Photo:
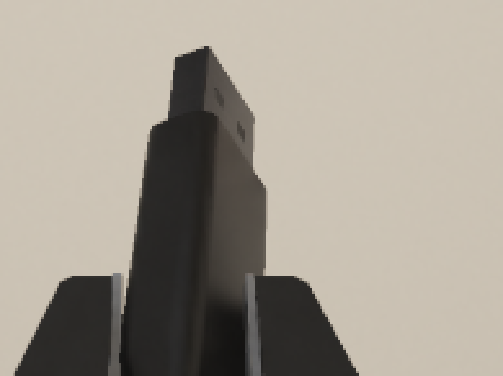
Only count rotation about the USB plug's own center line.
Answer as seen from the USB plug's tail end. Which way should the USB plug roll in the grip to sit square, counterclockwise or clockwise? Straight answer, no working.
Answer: clockwise
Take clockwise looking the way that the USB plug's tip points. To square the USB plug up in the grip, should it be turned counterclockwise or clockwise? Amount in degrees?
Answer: 29 degrees clockwise
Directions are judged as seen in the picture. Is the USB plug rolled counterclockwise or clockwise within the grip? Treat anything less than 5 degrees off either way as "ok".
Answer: counterclockwise
